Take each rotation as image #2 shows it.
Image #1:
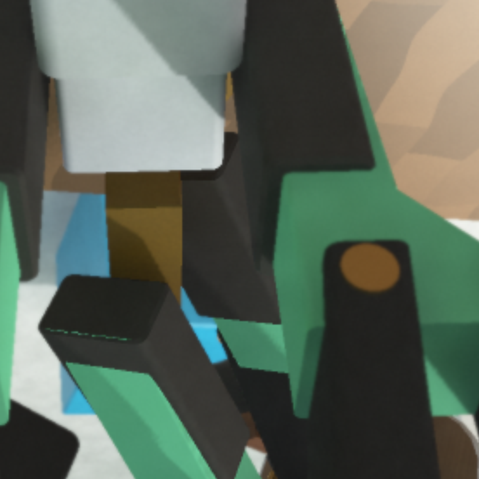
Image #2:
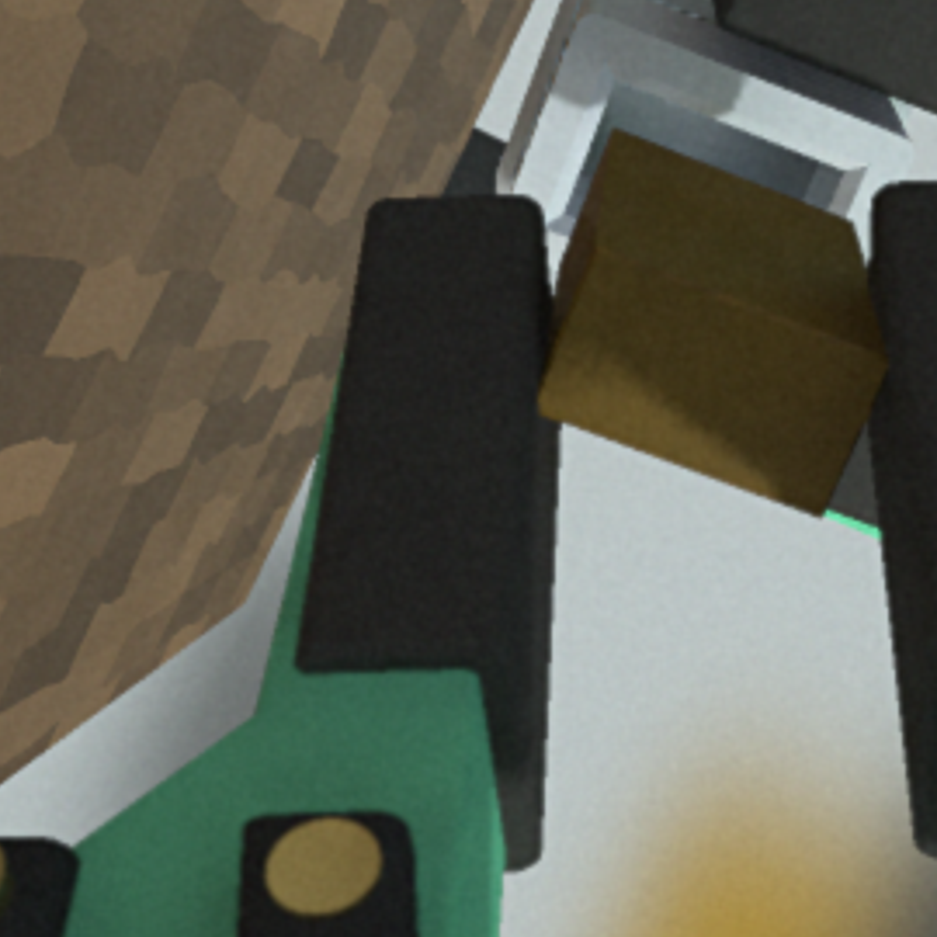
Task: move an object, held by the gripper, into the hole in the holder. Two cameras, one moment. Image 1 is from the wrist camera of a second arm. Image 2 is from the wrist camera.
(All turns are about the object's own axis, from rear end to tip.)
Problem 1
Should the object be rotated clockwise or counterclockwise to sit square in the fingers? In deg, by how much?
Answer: Counterclockwise, 23.7°
